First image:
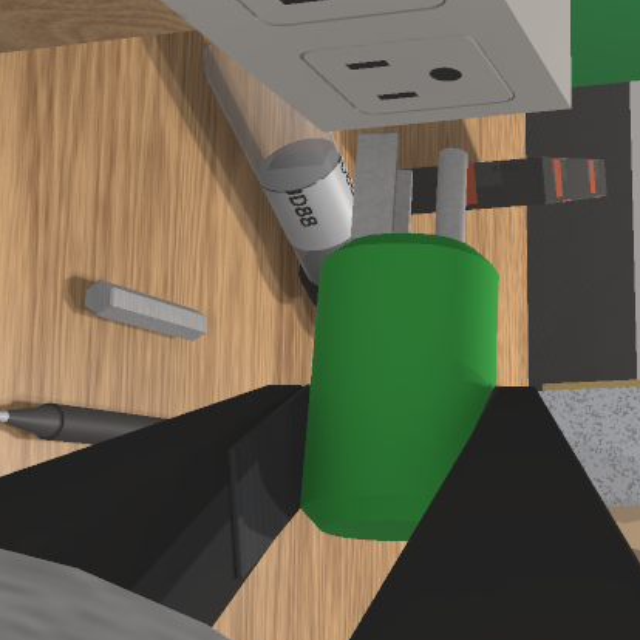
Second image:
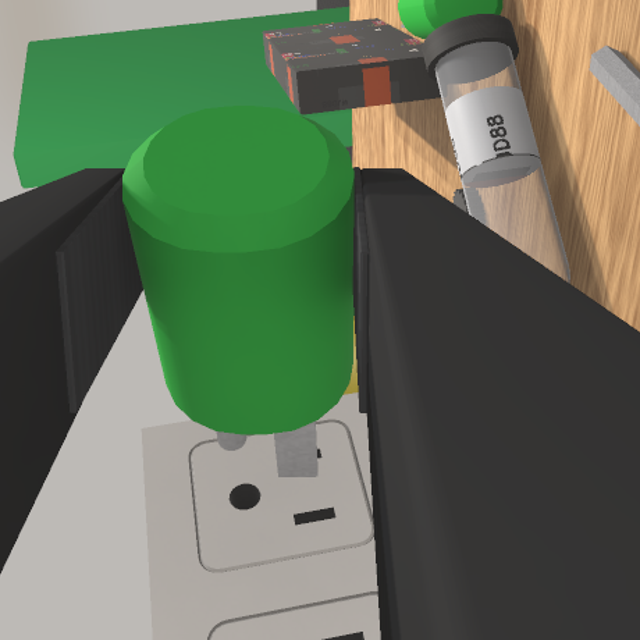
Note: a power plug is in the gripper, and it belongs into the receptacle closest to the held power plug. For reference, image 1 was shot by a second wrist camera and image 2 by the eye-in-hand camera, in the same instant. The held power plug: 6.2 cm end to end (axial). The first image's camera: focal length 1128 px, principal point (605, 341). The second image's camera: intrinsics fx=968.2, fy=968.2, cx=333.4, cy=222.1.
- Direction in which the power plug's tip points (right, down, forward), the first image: [0.00, -0.95, 0.32]
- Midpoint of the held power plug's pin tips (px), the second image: (268, 439)
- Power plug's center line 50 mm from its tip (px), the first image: (401, 448)
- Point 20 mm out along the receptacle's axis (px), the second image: (271, 413)
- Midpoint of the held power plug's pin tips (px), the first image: (417, 152)
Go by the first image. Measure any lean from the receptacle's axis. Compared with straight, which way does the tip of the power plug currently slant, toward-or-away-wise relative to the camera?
Away from the camera
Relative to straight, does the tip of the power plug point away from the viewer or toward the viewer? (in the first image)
away
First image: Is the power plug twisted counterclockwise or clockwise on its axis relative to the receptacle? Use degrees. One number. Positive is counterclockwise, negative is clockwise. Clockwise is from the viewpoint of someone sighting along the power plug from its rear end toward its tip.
-11
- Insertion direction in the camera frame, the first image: [-0.01, -0.98, 0.19]
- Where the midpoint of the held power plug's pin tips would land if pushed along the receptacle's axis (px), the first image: (419, 79)
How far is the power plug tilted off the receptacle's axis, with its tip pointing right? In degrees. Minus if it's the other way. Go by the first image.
2
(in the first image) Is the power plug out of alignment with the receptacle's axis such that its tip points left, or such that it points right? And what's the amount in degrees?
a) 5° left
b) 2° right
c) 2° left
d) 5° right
b
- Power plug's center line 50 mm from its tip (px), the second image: (244, 229)
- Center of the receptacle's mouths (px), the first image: (412, 78)
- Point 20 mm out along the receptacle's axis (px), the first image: (409, 192)
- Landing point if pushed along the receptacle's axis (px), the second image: (272, 487)
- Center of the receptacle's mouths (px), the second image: (278, 490)
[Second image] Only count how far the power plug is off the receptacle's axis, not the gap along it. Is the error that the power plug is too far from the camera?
Yes
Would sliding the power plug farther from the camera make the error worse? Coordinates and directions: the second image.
Yes
